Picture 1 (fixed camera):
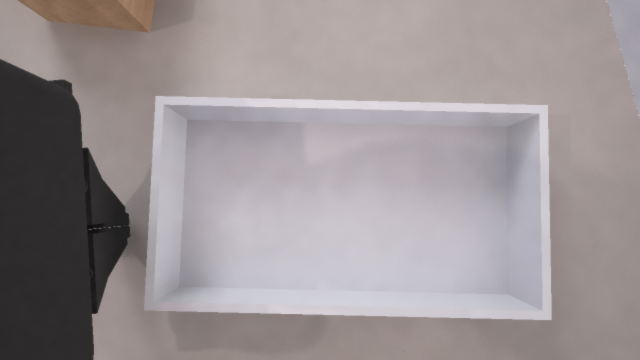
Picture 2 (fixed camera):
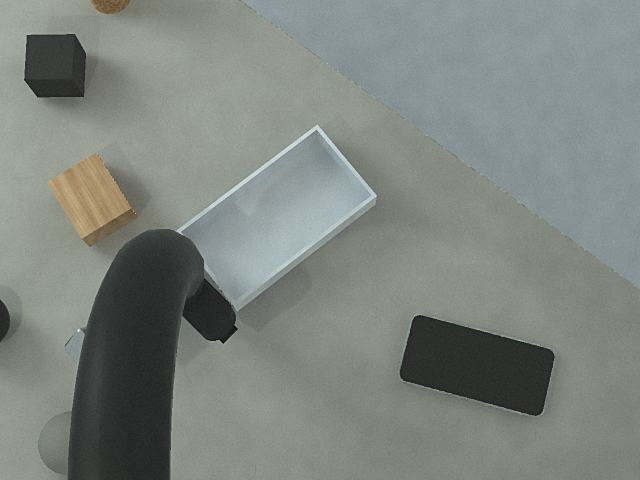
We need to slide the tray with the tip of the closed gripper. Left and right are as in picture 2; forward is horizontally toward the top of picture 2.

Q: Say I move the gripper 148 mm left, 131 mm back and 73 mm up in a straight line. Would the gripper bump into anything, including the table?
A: No.
